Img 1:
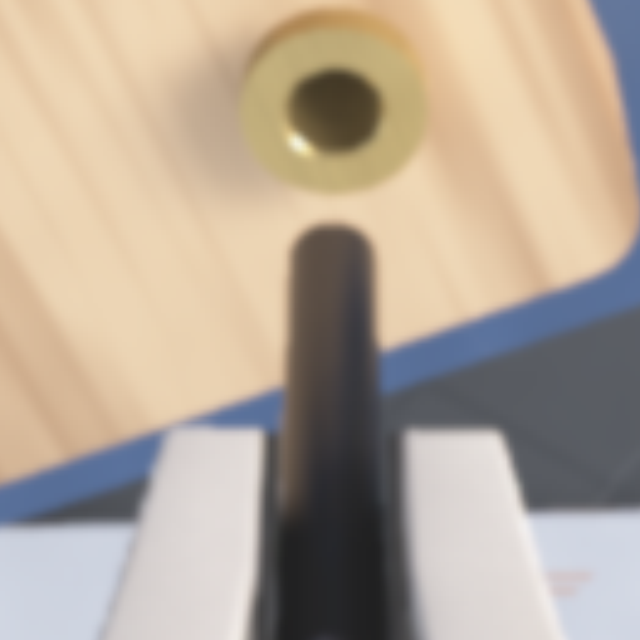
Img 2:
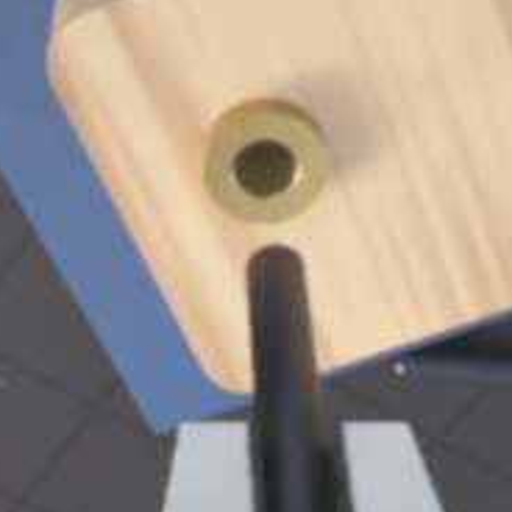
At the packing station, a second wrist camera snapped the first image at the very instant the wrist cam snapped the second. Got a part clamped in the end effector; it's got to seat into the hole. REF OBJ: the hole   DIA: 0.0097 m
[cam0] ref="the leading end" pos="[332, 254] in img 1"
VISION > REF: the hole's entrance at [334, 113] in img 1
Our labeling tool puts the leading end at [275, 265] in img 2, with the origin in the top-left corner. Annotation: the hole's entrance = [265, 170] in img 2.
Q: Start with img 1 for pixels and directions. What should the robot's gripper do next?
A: It's lined up and straight, so slide it straight in.
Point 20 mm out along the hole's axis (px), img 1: [333, 215]
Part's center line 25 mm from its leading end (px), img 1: [331, 414]
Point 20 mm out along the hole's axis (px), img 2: [272, 243]
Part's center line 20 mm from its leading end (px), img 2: [283, 355]
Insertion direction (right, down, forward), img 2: [0.00, -0.65, 0.76]
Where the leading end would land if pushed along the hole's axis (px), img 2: [265, 167]
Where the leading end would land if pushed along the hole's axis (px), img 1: [334, 117]
